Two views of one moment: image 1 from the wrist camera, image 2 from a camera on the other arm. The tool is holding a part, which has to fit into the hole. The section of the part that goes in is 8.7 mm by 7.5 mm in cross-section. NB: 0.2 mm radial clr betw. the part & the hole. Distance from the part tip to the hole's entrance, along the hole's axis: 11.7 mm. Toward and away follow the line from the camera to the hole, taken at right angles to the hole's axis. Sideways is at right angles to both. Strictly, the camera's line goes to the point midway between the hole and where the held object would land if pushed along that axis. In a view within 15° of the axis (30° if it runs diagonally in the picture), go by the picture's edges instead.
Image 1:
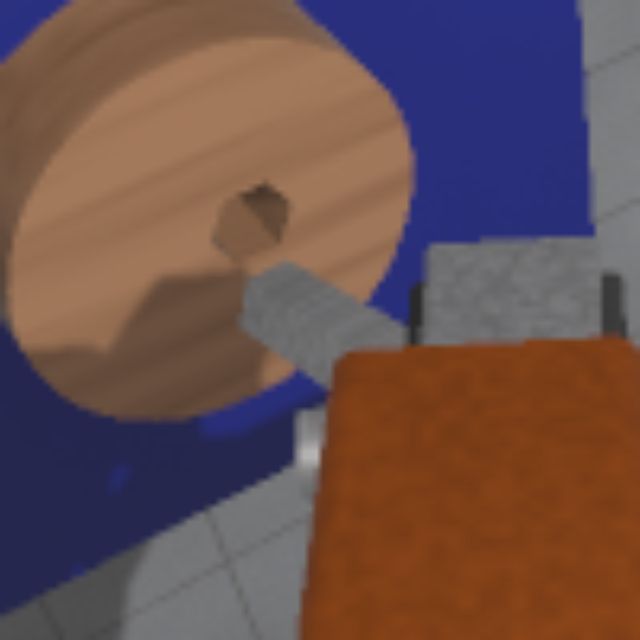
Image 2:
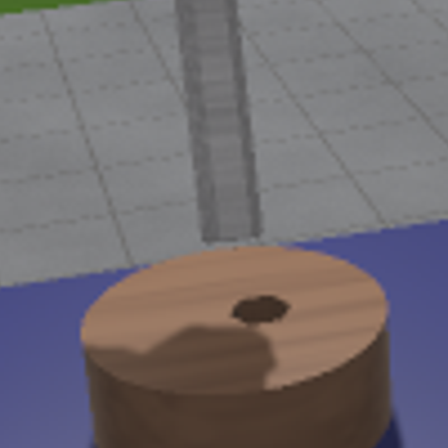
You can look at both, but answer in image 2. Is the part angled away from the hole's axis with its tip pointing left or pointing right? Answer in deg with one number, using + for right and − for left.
2

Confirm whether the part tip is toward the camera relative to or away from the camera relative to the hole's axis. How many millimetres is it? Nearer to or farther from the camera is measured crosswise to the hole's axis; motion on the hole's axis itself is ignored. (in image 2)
toward, 0.6 mm

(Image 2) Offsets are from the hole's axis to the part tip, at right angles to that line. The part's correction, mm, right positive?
3.0 mm

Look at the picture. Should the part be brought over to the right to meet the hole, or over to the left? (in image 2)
right

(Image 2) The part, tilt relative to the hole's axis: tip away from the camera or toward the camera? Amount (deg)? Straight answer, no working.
toward, 22°

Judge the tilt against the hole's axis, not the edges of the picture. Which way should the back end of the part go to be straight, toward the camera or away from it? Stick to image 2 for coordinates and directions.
Toward the camera, by 22°.

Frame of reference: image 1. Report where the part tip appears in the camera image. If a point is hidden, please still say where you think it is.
(278, 304)

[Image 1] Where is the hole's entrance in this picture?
(251, 223)

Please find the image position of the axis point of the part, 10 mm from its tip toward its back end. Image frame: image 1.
(321, 331)

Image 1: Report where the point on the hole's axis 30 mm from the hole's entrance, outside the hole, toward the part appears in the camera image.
(406, 405)

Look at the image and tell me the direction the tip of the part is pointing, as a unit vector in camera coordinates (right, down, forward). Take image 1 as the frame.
[-0.49, -0.31, 0.82]

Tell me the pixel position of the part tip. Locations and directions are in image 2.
(233, 239)

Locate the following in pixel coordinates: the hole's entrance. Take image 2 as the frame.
(260, 309)

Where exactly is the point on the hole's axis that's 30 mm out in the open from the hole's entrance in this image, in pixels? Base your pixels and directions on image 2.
(244, 114)

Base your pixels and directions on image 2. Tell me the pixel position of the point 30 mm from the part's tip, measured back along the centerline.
(208, 26)

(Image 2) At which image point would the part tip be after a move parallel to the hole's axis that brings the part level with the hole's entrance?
(239, 313)

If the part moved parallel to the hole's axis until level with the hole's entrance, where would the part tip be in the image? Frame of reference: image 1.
(224, 238)
